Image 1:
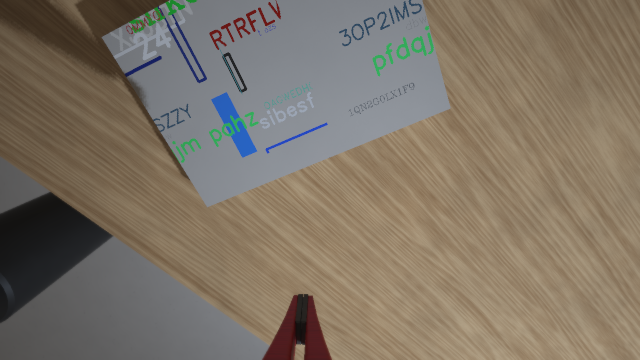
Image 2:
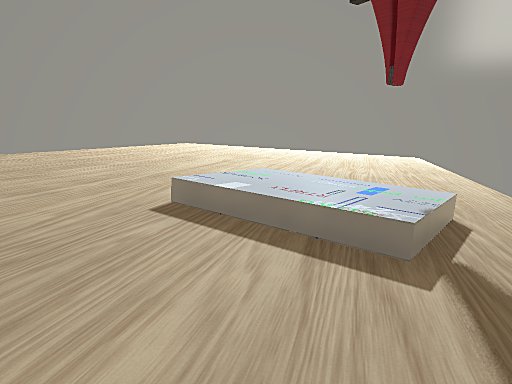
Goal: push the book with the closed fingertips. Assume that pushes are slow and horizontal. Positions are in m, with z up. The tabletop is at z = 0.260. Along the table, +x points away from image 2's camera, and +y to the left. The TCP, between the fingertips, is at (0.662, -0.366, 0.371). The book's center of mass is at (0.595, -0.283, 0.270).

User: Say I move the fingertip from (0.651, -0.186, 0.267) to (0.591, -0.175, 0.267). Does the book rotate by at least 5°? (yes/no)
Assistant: yes
